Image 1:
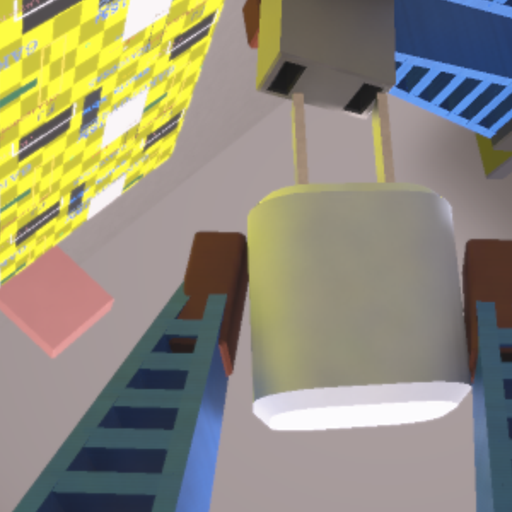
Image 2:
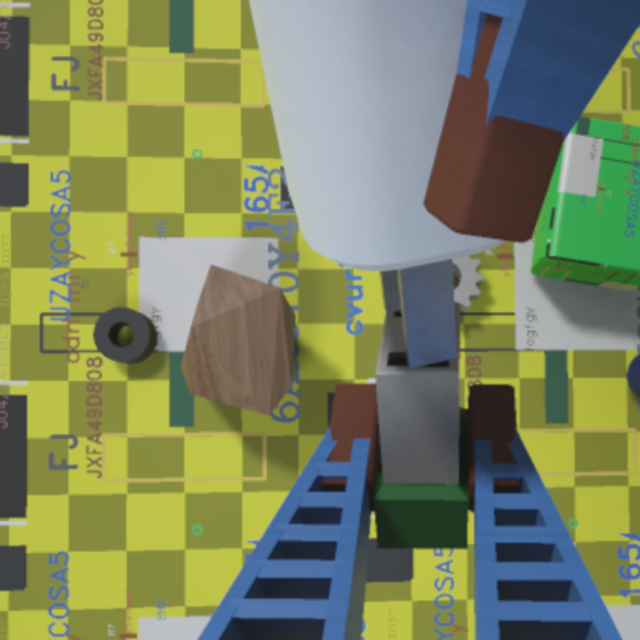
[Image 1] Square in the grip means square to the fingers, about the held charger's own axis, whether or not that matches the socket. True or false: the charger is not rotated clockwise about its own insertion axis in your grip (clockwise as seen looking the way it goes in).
False
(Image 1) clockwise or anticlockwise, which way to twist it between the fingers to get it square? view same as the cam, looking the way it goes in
anticlockwise
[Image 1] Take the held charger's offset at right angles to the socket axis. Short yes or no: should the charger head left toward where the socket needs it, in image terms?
Yes
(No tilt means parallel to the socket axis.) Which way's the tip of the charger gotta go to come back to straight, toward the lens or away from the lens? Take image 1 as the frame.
Away
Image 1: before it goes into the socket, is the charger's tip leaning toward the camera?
yes
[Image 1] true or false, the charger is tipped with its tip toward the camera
true
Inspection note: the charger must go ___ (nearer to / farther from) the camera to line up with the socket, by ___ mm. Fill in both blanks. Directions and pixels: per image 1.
Nearer to, 1 mm
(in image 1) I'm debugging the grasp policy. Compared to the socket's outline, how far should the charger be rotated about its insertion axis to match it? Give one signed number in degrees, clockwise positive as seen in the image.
18°
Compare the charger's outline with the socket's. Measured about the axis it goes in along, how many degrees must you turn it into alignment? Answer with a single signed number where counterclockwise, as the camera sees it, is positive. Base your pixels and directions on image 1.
-18 degrees
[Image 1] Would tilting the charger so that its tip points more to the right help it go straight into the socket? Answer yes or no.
yes
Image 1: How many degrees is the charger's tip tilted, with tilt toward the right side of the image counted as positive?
-4°
